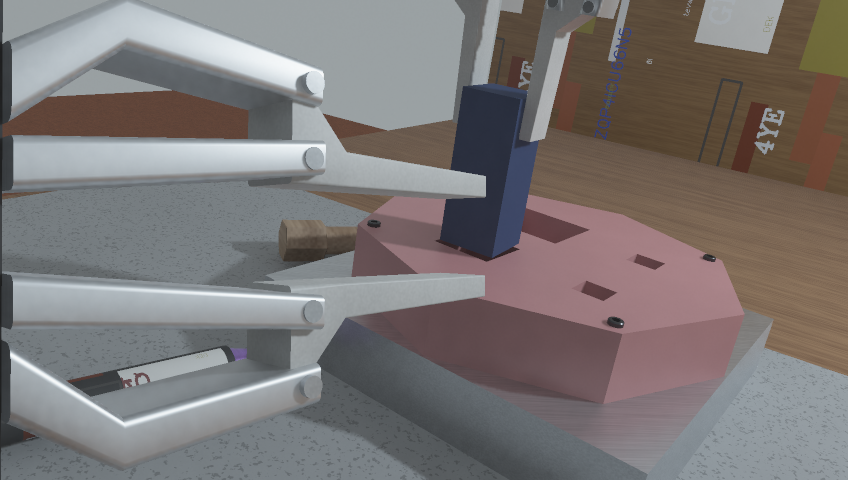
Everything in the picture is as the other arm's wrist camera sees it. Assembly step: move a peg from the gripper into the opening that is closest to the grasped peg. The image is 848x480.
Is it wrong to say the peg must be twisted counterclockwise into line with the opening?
Yes
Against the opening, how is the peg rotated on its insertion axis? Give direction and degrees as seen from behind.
Anticlockwise 5°
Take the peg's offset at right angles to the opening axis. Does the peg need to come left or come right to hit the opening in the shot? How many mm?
Left, 1 mm
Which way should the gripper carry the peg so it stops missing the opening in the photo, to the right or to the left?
It should carry it to the left.
